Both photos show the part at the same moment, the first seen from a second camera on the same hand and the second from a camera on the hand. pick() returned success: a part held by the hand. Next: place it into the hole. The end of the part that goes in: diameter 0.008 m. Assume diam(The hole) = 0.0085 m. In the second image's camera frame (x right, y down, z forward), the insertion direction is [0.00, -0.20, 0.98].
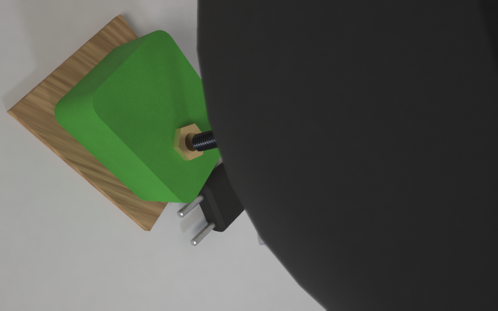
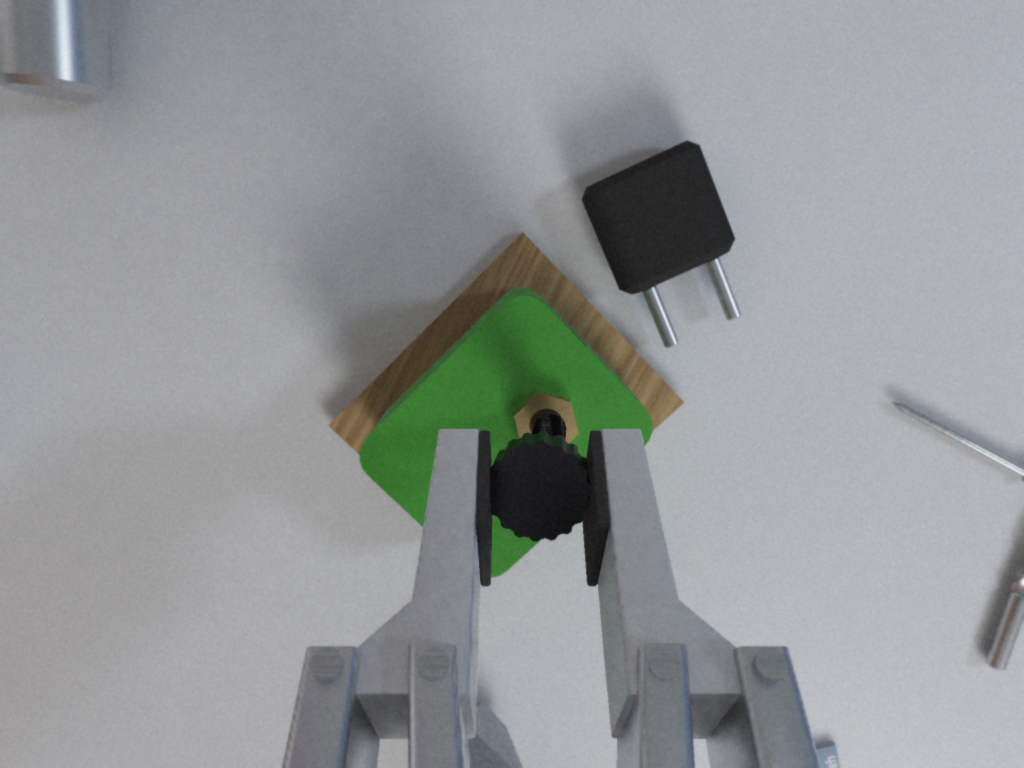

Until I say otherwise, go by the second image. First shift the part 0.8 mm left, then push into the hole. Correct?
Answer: Not yet. Swing the part's rear end 6 degrees right, pivoting on its tip. Then make that move, and slide it straight in.
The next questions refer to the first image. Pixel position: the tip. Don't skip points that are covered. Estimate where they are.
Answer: (198,142)
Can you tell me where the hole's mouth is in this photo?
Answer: (192,141)
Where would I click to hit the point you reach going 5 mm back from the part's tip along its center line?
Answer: (206,140)
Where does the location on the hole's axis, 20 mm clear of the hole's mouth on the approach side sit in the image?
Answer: (226,138)
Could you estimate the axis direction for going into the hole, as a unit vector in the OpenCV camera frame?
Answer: [-0.79, 0.03, 0.61]
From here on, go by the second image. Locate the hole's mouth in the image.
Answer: (546,425)
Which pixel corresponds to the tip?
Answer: (550,427)
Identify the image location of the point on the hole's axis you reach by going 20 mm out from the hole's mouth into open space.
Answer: (551,448)
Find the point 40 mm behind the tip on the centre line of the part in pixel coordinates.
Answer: (540,482)
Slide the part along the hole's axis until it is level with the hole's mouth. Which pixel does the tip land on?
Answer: (549,424)
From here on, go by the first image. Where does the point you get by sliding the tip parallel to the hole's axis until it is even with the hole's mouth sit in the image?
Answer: (192,143)
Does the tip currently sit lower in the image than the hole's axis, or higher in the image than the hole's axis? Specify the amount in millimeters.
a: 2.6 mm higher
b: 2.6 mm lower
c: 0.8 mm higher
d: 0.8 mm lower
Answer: d
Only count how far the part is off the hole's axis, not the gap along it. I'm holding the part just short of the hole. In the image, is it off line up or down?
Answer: down
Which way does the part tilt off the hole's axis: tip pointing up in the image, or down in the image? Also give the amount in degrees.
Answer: down, 6 degrees
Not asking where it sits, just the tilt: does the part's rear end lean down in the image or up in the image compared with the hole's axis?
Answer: up
